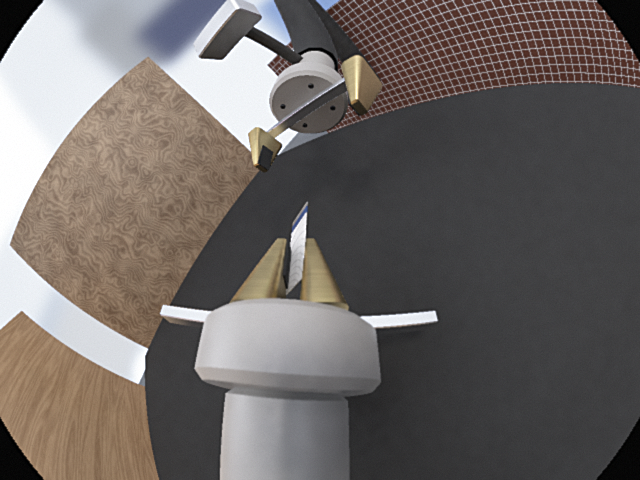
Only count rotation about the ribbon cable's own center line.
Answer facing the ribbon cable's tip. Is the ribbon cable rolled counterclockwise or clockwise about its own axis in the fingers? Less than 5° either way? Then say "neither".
Counterclockwise
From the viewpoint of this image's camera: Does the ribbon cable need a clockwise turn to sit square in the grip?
No
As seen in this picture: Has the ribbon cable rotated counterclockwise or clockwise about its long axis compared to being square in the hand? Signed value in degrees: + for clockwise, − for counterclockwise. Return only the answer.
29.5
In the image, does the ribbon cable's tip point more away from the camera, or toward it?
Away
